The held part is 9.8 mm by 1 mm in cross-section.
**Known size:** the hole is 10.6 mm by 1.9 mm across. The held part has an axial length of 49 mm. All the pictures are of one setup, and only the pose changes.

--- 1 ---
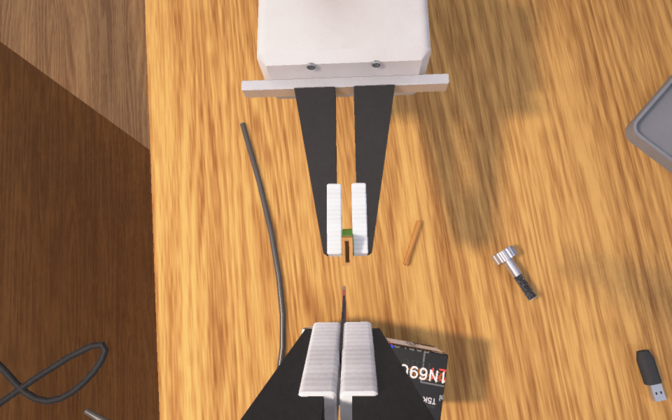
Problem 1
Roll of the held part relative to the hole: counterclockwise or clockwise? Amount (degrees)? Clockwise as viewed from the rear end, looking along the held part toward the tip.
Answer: 0°

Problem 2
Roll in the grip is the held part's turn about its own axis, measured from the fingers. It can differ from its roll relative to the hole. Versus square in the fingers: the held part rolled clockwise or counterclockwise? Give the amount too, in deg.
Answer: 0°

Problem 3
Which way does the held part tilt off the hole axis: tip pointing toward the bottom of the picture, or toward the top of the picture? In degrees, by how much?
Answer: 0°

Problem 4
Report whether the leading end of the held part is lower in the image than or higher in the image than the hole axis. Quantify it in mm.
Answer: 0.0 mm

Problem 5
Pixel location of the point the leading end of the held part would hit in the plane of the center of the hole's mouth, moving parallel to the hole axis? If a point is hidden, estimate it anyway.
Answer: (347, 251)

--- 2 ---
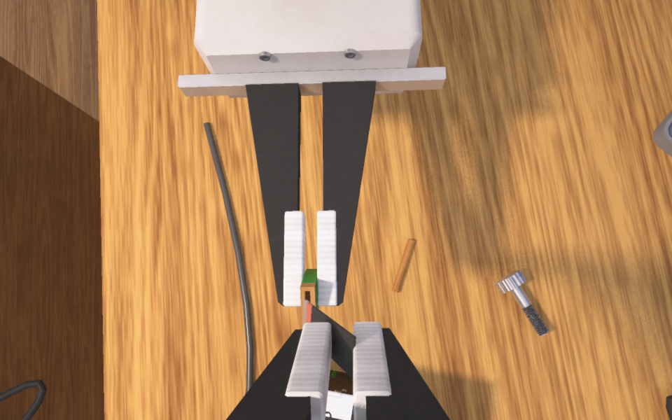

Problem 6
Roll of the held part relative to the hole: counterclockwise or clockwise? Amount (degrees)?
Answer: 6° clockwise

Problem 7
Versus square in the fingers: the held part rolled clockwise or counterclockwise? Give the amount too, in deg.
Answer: 5° clockwise

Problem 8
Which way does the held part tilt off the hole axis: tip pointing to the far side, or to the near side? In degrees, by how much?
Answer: 14° to the far side

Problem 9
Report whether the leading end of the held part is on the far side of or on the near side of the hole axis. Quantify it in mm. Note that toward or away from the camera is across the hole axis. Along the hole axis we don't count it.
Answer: 1.4 mm to the near side

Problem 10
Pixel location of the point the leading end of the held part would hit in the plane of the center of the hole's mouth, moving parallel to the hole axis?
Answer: (307, 301)

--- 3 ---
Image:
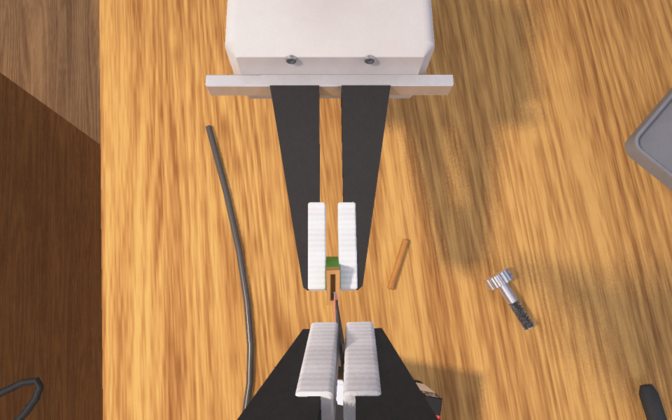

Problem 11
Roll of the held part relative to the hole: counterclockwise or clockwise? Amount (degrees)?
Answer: 1° counterclockwise

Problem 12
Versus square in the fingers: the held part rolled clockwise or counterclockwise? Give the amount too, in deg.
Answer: 0°

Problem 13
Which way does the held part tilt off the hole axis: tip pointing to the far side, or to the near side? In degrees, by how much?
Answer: 3° to the far side

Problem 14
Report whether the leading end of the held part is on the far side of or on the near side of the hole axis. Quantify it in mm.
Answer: 1.4 mm to the near side

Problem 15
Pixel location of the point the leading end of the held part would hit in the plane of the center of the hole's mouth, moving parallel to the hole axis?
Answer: (334, 284)

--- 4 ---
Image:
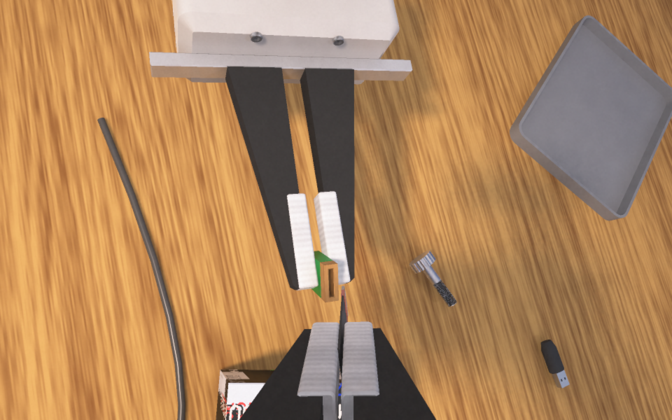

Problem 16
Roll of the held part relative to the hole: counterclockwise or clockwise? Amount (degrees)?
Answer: 6° counterclockwise

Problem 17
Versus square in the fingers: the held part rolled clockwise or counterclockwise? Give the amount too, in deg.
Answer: 6° counterclockwise

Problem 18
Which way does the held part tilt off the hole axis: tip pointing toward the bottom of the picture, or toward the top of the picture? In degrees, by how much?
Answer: 1° up

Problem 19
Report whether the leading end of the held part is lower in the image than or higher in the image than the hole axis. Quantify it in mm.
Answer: 1.9 mm lower

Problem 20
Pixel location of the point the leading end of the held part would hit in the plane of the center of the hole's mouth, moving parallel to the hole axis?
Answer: (331, 288)

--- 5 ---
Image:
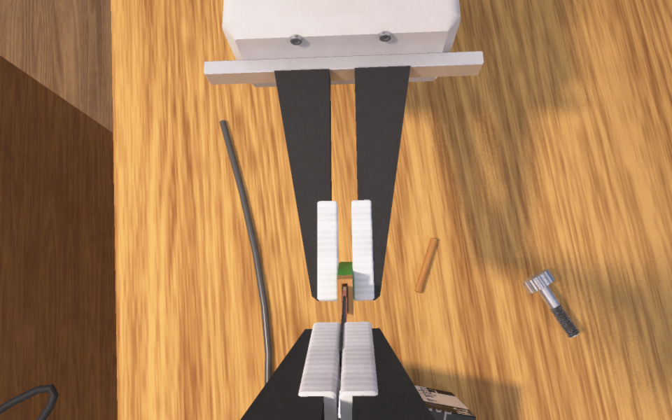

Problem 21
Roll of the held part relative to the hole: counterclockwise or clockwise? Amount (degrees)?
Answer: 0°

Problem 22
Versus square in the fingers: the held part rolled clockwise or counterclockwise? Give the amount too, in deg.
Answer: 0°

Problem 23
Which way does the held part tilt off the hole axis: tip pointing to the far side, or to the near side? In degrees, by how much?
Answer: 0°

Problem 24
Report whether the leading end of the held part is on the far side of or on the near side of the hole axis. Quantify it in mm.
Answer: 0.0 mm

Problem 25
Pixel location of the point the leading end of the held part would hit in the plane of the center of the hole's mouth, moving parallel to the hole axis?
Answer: (345, 299)

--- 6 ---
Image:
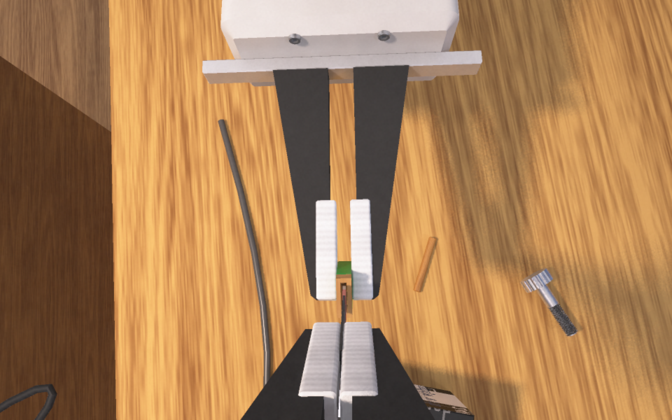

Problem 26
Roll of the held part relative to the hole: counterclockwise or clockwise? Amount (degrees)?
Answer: 0°

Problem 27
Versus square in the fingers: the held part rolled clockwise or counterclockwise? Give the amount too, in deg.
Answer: 0°

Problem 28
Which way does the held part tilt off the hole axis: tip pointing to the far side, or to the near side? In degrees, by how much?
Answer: 0°

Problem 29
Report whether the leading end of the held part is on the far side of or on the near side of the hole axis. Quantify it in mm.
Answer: 0.0 mm

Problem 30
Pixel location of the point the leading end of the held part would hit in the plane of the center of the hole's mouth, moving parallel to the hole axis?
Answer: (344, 298)

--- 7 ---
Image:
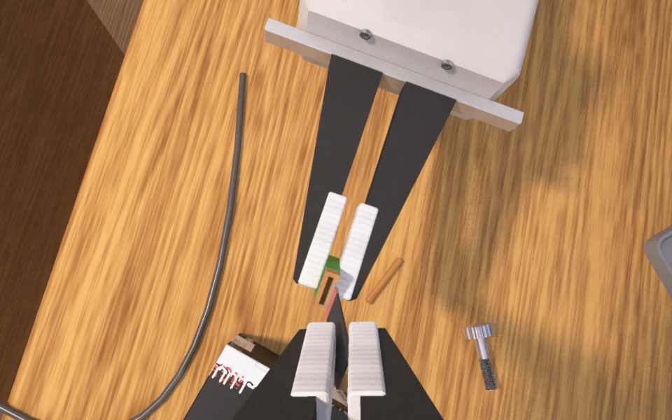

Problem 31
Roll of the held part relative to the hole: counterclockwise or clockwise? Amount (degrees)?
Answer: 0°

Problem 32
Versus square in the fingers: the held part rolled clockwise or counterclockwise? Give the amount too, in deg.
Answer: 22° clockwise

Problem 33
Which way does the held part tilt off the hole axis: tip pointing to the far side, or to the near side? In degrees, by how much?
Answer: 2° to the near side

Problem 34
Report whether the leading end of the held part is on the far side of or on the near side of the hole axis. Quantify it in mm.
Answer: 0.7 mm to the near side

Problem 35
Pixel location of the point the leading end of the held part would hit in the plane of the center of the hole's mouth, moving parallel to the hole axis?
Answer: (330, 289)

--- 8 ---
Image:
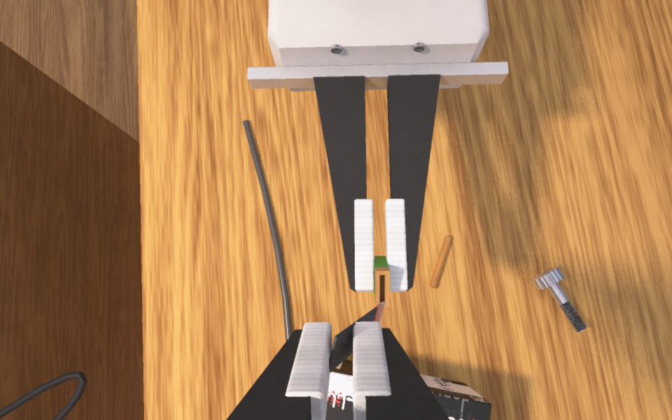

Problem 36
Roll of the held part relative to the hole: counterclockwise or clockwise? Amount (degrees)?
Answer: 14° clockwise

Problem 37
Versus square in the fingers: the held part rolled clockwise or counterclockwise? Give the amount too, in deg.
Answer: 16° clockwise

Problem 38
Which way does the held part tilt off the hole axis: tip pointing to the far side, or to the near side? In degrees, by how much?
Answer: 12° to the far side

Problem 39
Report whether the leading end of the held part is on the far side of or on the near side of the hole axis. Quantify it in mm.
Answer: 2.9 mm to the far side

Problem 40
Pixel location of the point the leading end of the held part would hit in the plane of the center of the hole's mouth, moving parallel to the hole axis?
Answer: (377, 297)
